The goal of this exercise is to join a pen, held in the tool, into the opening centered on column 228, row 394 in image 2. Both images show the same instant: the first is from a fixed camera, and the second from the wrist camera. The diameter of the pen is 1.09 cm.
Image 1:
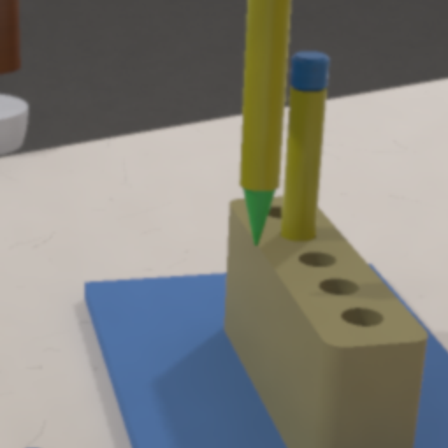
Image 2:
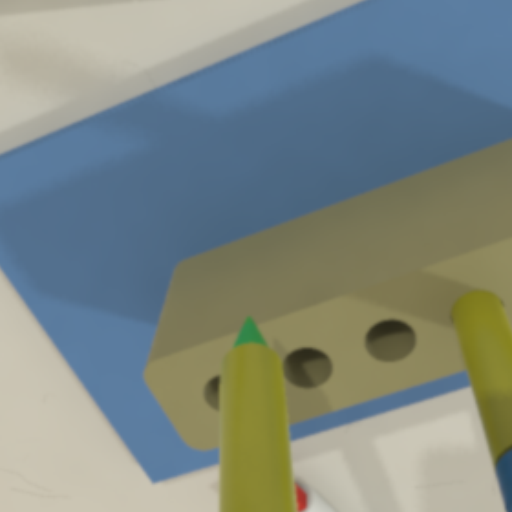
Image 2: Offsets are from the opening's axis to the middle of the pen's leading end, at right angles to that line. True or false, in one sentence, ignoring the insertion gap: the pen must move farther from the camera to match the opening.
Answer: True, it must move farther from the camera.

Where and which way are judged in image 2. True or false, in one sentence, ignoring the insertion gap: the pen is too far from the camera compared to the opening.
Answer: False, it is not too far from the camera.
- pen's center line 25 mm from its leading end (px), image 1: (261, 155)
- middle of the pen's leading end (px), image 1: (256, 245)
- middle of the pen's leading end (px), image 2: (249, 318)
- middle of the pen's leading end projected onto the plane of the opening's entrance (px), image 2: (253, 279)

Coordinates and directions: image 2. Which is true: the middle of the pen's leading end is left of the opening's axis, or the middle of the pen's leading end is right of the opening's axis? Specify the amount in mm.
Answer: 2.3 mm right
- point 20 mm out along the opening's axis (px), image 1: (369, 248)
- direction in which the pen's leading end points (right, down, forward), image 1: [-0.02, 0.94, 0.35]
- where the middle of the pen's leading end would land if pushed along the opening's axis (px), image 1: (253, 295)
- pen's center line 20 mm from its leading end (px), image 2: (251, 380)
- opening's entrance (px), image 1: (362, 317)
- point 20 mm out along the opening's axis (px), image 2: (219, 453)
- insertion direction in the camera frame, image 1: [-0.02, 0.90, 0.43]

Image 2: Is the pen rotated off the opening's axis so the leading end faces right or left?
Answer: left

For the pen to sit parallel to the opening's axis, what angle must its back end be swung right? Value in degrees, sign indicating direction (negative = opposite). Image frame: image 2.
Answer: -5

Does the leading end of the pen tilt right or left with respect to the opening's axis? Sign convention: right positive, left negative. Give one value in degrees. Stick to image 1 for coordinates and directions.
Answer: 0

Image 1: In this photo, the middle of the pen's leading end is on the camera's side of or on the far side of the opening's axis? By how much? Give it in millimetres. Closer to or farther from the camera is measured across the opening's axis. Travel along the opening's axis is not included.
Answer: 8.6 mm to the far side

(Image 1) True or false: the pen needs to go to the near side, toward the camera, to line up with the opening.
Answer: True
